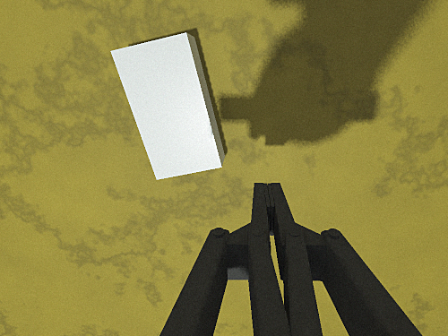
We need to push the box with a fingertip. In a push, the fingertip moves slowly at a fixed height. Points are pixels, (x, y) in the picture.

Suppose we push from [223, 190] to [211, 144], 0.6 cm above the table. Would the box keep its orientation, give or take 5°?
No

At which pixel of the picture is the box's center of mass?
[175, 110]

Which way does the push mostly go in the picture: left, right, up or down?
up
